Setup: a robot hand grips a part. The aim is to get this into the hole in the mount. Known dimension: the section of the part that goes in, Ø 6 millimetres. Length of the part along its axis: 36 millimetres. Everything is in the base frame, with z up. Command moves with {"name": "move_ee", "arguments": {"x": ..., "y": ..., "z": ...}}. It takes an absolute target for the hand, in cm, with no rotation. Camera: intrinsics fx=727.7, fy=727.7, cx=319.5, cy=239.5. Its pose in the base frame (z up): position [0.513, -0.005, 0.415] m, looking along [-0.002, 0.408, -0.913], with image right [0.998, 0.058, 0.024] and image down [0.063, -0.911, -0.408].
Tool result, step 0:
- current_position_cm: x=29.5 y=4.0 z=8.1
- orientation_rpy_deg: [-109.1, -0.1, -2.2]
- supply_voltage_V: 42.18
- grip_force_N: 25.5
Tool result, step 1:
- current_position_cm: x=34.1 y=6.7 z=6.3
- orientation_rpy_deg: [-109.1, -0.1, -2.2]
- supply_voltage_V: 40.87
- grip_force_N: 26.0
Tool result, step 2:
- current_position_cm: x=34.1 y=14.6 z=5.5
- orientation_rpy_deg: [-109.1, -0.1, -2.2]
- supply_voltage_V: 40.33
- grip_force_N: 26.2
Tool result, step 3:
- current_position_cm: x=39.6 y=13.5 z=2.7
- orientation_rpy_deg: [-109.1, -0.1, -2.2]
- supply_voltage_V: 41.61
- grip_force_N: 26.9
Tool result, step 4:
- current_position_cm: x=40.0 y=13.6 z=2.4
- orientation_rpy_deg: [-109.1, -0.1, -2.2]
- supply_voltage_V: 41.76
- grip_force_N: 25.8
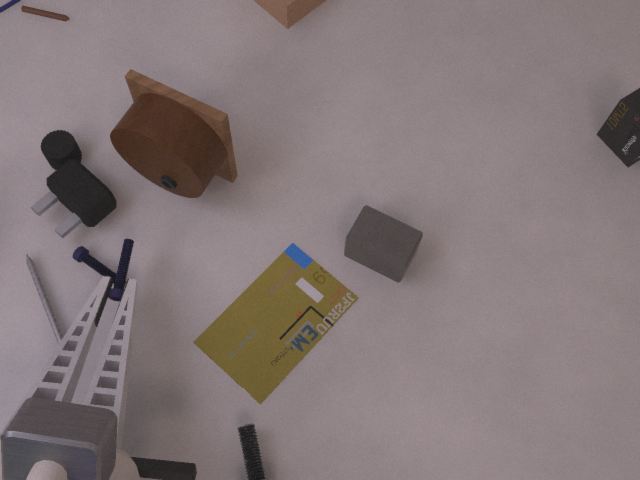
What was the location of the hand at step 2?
x=34.1 y=14.6 z=5.5
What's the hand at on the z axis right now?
2.4 cm
